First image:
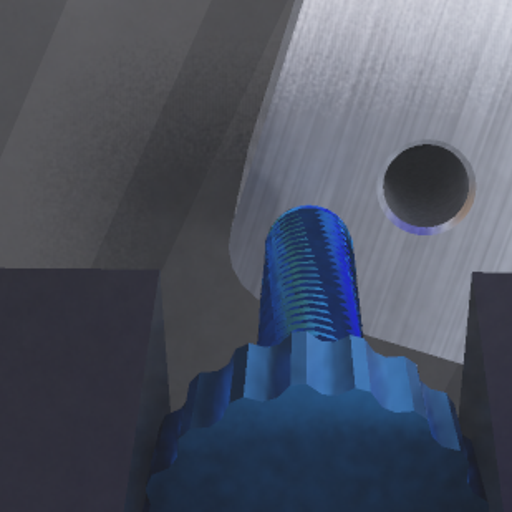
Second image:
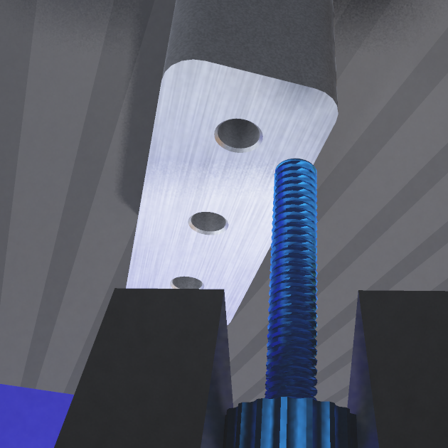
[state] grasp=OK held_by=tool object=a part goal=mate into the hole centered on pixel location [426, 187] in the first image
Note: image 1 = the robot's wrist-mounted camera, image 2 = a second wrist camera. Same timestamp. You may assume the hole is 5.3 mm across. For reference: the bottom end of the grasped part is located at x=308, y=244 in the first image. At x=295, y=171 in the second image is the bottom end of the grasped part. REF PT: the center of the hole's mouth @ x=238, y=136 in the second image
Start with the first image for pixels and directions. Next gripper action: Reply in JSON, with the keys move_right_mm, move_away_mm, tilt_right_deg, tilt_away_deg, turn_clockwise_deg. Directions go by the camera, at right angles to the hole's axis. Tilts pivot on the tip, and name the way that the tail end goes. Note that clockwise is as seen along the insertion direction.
{"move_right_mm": 7.3, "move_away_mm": -0.6, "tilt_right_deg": -1, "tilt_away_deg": 0, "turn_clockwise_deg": 0}
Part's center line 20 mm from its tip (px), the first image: x=311, y=385
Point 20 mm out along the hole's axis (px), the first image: x=457, y=296
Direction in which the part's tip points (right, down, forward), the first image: [-0.01, -0.26, 0.96]
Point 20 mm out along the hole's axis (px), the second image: x=228, y=274
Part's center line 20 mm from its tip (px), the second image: x=292, y=327
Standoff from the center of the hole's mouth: 6.9 mm
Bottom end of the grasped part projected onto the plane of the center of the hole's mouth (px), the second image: x=295, y=127
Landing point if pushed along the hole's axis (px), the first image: x=309, y=211
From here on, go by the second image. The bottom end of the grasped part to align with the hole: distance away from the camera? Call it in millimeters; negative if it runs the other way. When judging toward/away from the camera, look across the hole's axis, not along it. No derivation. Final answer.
2.0
